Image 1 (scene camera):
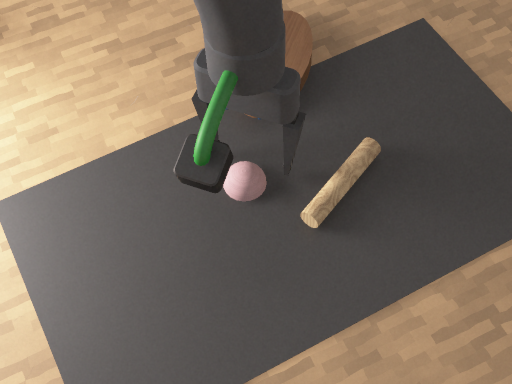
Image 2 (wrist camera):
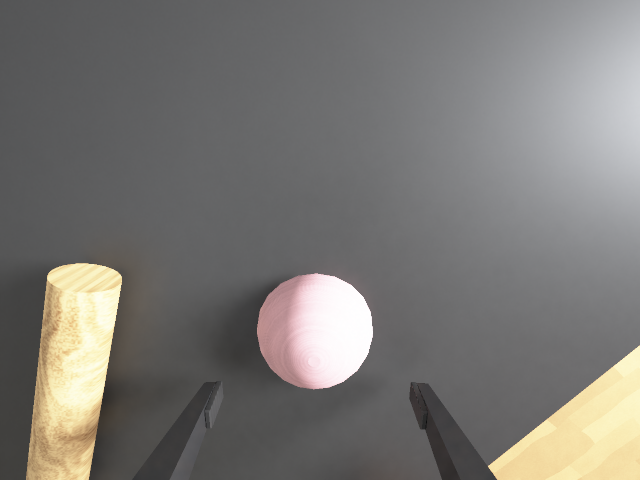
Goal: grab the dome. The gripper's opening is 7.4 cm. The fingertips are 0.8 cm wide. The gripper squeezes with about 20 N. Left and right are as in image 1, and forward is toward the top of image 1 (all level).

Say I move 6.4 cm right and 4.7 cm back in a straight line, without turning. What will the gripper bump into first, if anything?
The dome
